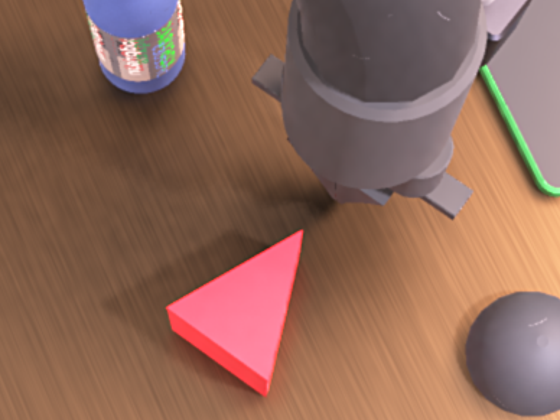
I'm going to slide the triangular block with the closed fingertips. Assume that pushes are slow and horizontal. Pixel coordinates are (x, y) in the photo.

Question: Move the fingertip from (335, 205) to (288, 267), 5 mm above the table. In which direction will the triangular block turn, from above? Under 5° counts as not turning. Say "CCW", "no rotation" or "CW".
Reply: no rotation
